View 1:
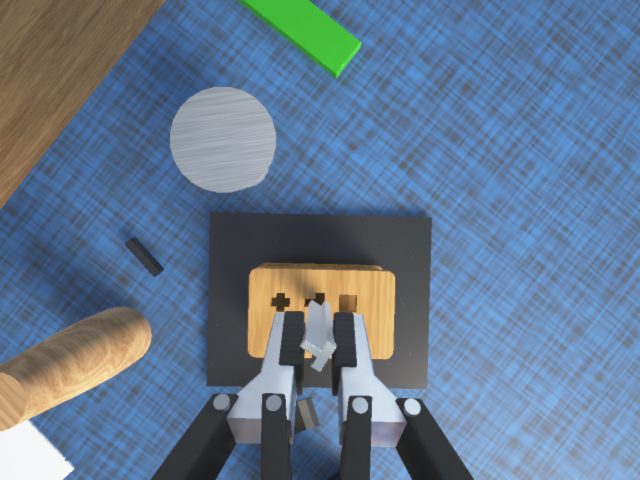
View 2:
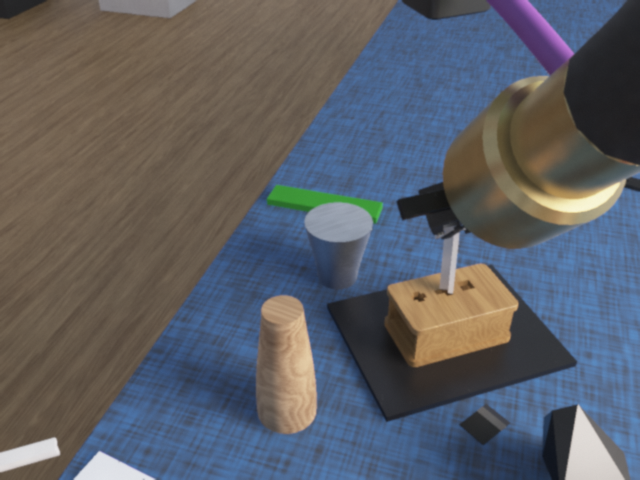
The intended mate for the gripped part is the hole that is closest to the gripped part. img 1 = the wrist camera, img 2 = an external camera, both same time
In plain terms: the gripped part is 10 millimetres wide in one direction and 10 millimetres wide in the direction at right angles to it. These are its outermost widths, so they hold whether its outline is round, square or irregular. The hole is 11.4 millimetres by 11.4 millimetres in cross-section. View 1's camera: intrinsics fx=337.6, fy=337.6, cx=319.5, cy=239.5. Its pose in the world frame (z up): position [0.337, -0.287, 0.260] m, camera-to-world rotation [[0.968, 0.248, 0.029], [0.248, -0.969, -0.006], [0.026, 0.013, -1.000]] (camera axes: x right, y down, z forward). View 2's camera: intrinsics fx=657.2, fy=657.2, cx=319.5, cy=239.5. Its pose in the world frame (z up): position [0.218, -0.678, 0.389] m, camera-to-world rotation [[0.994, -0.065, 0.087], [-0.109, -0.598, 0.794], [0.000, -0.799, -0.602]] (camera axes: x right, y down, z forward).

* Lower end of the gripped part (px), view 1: (317, 306)
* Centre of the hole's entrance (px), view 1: (314, 302)
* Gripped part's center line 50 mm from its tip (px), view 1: (316, 328)
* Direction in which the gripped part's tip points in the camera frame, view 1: [0.00, 0.01, 1.00]
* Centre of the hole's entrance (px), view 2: (442, 290)
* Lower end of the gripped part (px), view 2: (446, 288)
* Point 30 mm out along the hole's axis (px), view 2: (447, 259)
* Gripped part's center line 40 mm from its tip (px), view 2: (450, 245)
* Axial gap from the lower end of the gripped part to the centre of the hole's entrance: 2.7 mm
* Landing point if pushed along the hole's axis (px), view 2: (445, 291)
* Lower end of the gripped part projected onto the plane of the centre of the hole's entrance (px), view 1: (317, 305)

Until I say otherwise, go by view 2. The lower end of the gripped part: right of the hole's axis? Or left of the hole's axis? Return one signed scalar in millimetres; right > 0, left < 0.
2.5

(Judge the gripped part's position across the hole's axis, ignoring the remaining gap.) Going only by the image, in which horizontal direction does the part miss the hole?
Rightward

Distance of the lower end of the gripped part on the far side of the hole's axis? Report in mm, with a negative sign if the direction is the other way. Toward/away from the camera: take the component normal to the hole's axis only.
-0.1

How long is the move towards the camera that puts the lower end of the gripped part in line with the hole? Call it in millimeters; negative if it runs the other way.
-0.1

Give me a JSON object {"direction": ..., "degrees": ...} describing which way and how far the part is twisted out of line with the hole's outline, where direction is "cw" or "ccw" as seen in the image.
{"direction": "cw", "degrees": 31}

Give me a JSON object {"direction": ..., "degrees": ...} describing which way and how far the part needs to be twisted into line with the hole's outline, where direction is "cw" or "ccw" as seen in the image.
{"direction": "ccw", "degrees": 31}

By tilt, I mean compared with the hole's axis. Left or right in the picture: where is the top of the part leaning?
Left

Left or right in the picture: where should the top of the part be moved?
Right
